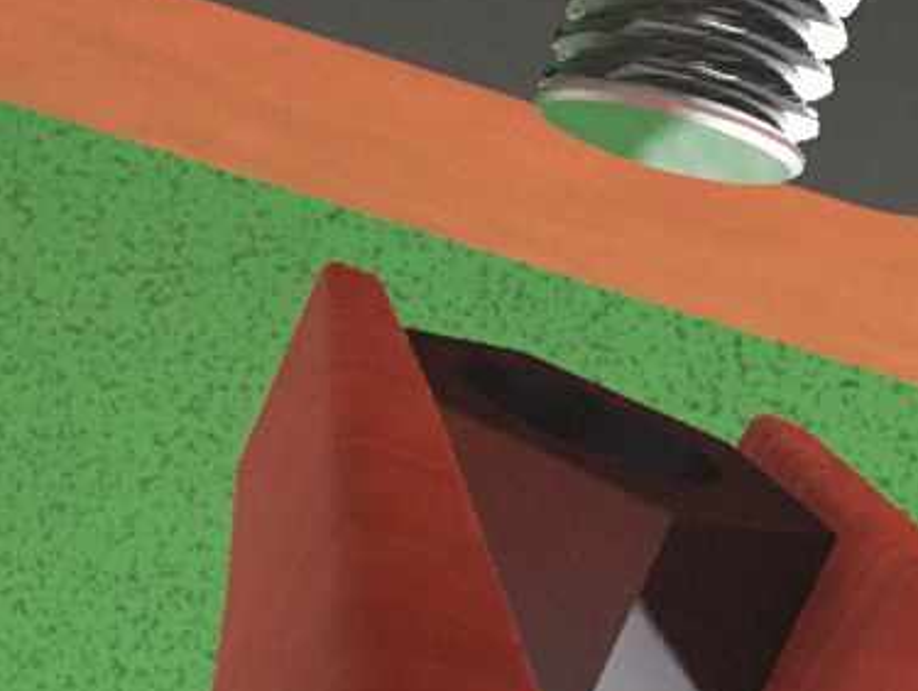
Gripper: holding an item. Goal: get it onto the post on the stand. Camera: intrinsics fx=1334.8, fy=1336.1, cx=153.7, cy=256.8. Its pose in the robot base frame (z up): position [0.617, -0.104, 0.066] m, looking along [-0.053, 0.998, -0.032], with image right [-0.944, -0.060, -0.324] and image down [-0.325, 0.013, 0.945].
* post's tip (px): [661, 143]
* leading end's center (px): [585, 417]
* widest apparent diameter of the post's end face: 259 px
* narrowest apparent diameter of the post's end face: 55 px
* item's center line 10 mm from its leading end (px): [535, 534]
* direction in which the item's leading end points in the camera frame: [0.33, -0.92, -0.20]
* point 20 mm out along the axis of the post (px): [576, 400]
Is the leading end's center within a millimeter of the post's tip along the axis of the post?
no
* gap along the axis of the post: 20.9 mm
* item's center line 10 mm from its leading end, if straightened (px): [544, 543]
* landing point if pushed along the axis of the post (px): [671, 157]
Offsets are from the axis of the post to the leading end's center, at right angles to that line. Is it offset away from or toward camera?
Away
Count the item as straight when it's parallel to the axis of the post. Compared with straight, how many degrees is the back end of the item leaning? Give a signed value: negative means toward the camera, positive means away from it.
+13°
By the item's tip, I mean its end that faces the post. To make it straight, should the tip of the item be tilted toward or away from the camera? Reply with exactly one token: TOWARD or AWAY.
AWAY
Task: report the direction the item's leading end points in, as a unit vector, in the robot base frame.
[0.00, -0.23, -0.97]
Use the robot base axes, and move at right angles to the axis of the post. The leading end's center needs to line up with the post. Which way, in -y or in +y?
-y
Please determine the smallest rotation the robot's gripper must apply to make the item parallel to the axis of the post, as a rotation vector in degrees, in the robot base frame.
[13, 0, 0]
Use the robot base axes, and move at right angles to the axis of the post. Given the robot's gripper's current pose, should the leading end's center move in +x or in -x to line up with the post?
+x
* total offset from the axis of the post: 4.0 mm
